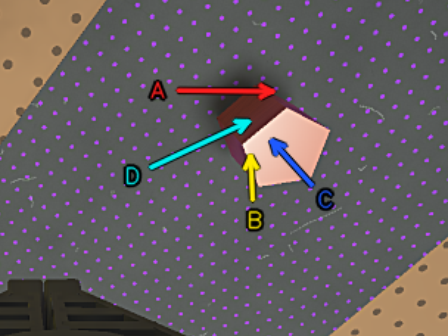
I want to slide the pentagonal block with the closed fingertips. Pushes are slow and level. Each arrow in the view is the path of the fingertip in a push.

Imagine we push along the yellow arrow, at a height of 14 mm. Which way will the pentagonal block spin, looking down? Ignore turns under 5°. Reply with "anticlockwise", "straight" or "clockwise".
clockwise

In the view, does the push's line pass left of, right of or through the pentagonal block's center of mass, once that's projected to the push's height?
Left of it

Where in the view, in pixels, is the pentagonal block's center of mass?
(269, 135)
